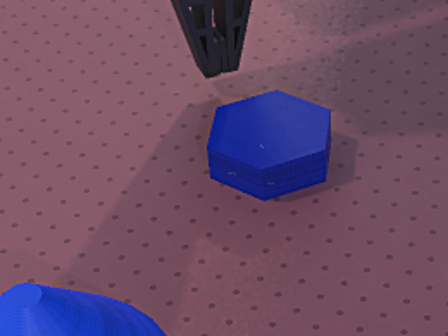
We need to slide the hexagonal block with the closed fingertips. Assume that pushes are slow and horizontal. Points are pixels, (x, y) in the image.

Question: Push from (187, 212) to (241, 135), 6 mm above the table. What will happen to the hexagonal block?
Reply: It slides, and turns clockwise by about 40° (seen from above).

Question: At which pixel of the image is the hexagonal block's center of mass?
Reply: (270, 143)
